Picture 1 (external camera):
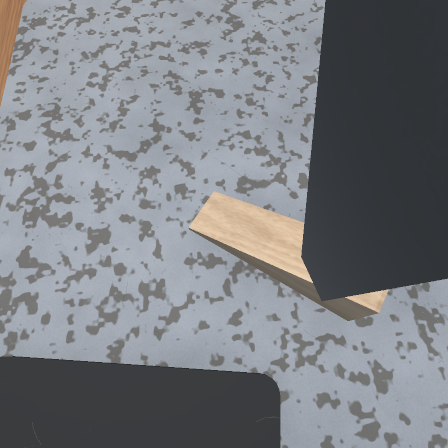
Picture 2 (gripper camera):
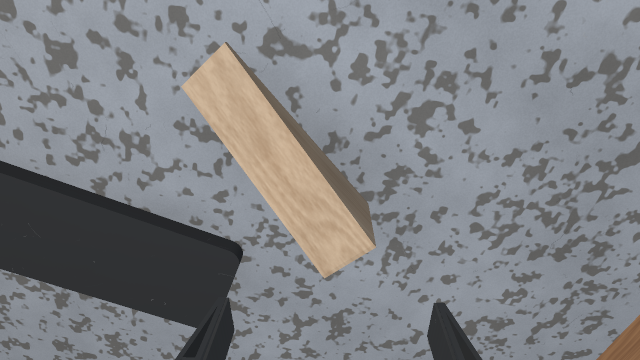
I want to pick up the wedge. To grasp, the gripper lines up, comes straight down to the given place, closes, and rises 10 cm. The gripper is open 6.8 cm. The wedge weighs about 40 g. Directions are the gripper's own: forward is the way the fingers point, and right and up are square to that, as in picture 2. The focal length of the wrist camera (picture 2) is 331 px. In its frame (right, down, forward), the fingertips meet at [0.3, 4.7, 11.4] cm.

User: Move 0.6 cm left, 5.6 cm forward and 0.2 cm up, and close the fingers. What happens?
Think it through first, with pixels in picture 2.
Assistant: Open fingertips: [250, 218] and [388, 220]
Their height above the table: 2.1 cm
Way in: clear.
The fingers overlap it by 1.7 cm from their tips.
Width at the pads: 4.6 cm
Once gripped, the pads press on it about 5° from head-on.
Weight: about 40 g
Center of mass: [300, 181], 2.4 cm horizontally from the middle of where it's gripped
The pads can hold that.
Answer: It's held firmly, and lifts cleanly.

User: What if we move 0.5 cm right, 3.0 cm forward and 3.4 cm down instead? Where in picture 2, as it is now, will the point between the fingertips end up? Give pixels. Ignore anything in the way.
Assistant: [341, 316]
